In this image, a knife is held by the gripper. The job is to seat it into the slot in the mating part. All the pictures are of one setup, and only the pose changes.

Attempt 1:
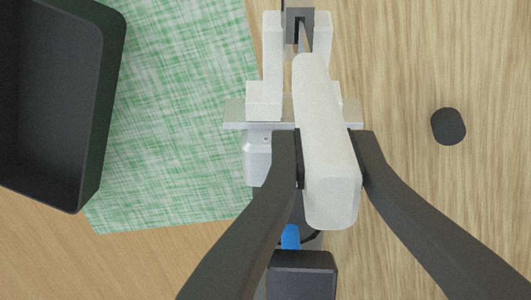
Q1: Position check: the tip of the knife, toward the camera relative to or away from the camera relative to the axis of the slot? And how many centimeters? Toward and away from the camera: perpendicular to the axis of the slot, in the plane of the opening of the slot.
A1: toward, 0.05 cm
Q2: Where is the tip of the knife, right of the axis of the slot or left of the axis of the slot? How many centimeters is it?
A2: right, 0.01 cm
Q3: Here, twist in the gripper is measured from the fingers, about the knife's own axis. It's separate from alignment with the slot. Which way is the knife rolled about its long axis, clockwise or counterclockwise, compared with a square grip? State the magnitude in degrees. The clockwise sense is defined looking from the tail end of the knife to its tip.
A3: 0°
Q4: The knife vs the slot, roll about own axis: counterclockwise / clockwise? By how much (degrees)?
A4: 0°
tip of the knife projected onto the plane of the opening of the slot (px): x=299, y=34
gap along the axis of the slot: 0.13 cm

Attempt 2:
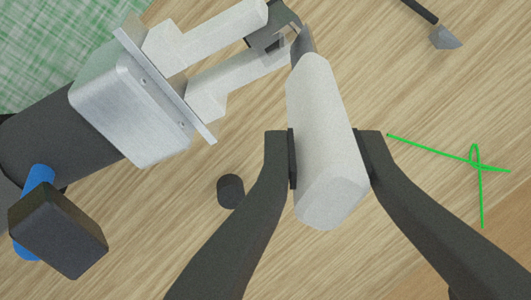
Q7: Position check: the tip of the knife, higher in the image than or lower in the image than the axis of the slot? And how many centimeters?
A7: higher, 0.45 cm
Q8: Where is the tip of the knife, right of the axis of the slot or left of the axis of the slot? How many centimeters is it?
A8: right, 0.78 cm
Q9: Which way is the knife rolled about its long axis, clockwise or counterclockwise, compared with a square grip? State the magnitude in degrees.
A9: clockwise, 31°
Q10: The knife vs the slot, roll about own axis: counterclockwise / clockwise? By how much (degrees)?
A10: counterclockwise, 28°
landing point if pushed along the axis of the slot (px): x=296, y=32
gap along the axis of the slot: 0.37 cm
